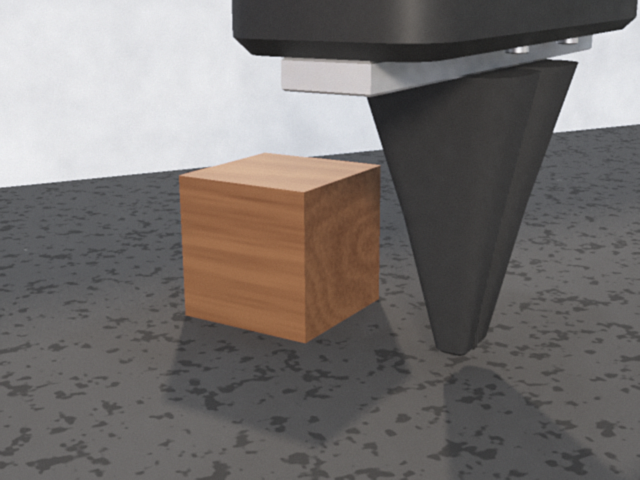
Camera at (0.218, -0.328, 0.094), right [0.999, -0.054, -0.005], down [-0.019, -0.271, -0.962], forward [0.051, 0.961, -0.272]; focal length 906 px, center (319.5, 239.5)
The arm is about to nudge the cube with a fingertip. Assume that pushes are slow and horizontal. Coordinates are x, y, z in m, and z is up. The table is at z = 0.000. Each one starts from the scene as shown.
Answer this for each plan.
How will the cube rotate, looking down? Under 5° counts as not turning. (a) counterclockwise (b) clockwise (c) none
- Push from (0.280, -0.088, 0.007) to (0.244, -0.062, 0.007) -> a
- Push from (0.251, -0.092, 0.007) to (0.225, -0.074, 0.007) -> c
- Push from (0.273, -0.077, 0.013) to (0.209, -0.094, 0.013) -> b
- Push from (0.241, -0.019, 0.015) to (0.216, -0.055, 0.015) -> a
